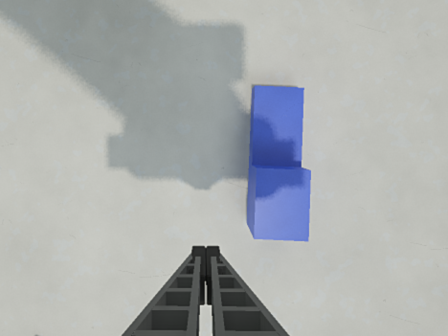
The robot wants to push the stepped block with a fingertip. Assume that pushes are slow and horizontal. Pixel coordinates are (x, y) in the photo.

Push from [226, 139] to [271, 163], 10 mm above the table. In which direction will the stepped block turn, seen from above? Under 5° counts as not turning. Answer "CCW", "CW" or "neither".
CW
